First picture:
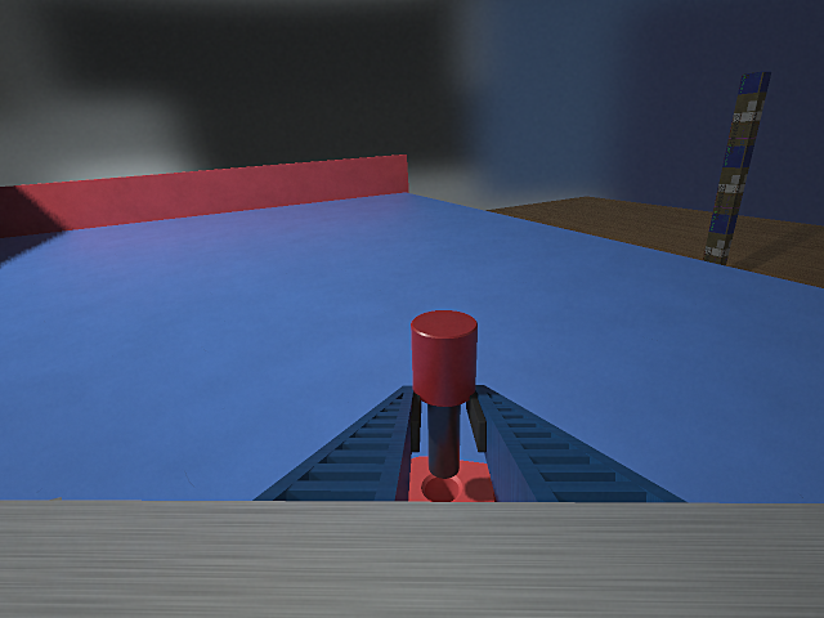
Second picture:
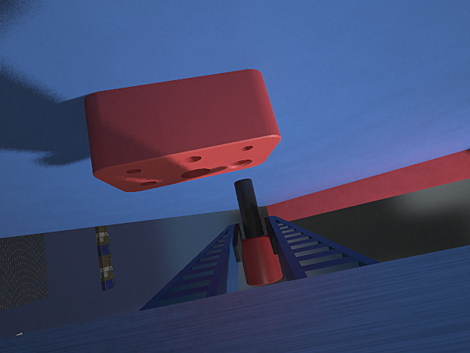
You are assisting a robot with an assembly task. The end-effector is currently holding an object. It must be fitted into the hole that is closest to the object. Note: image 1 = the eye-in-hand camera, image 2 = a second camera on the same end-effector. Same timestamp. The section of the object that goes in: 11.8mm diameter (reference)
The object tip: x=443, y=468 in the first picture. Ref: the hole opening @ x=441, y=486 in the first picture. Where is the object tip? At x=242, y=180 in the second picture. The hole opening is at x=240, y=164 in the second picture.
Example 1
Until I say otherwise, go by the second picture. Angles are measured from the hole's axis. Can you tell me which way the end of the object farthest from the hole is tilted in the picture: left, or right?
Left

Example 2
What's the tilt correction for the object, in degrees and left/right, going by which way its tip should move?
2° left

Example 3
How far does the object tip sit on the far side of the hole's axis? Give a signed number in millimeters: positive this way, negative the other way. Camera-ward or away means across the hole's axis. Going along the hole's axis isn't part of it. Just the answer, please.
-2

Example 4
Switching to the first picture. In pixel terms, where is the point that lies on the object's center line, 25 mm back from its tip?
x=444, y=413

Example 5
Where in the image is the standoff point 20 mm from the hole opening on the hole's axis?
x=440, y=446

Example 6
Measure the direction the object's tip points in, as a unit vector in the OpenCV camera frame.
[0.03, 0.92, 0.38]

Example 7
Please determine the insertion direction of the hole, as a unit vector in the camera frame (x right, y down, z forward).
[0.06, 0.92, 0.38]

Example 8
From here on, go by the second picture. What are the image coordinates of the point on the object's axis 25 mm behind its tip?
x=251, y=219

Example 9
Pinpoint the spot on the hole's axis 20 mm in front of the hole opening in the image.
x=247, y=193

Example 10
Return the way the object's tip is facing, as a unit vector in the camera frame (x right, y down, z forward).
[-0.21, -0.96, 0.20]

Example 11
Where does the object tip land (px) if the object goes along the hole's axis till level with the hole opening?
x=238, y=163

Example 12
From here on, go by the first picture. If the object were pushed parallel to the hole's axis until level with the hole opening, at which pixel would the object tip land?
x=444, y=491

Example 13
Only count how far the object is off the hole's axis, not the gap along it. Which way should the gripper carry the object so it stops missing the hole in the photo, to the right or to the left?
It should carry it to the left.

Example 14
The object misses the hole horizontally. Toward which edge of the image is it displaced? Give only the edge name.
right

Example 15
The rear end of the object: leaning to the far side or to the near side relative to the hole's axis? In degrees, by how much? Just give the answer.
0 deg
